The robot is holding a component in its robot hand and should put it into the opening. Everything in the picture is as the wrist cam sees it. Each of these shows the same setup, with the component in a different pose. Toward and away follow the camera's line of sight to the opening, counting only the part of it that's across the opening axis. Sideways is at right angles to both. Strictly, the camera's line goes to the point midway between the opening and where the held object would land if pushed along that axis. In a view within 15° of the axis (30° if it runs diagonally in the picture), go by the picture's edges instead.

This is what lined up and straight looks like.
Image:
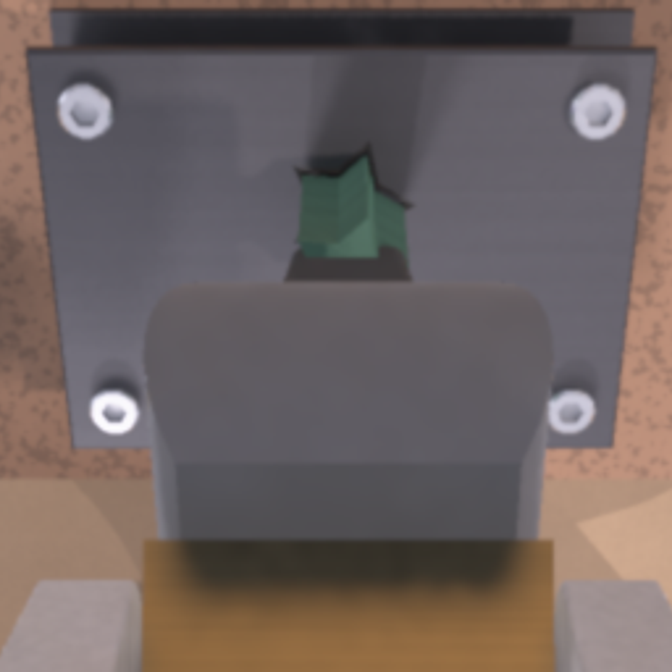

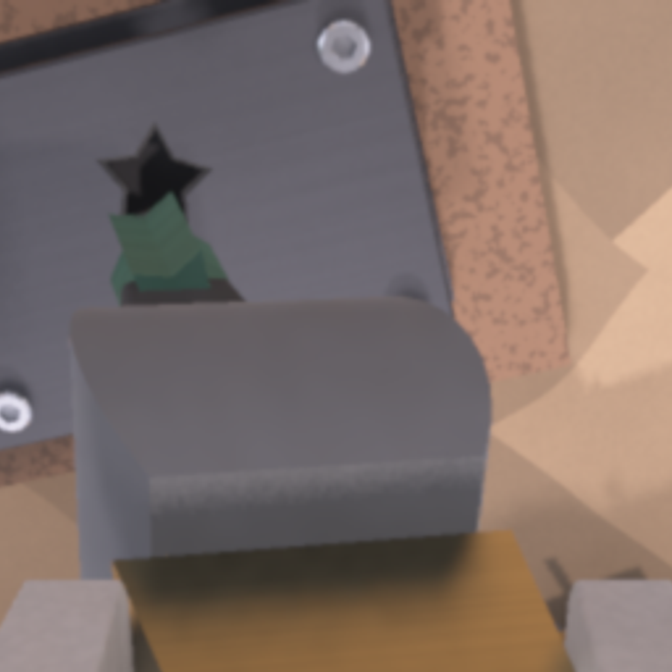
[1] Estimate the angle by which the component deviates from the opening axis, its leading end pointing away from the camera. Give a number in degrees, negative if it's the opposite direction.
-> +7

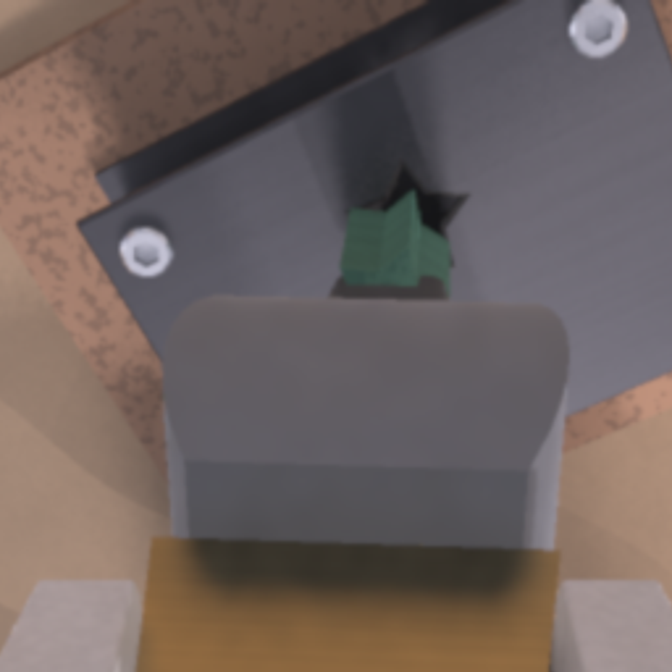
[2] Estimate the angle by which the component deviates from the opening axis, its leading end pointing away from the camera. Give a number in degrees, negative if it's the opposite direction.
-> +3

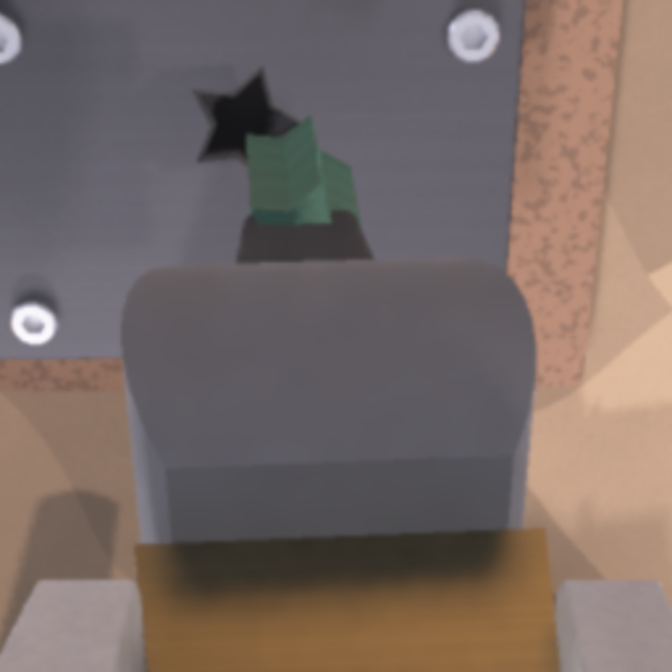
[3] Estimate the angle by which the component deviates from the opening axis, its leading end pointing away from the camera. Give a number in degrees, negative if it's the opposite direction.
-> 0

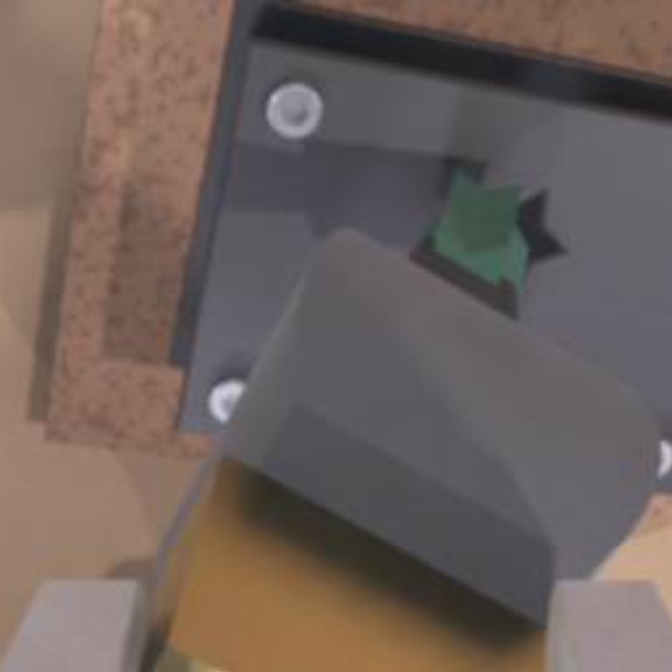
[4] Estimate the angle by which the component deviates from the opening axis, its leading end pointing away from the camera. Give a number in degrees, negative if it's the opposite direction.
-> +12

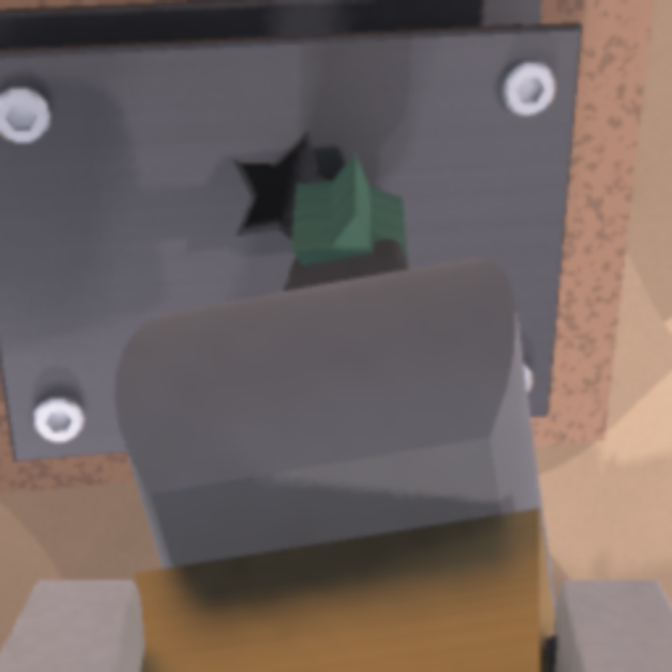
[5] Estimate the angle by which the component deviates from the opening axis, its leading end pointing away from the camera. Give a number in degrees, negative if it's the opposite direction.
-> +4
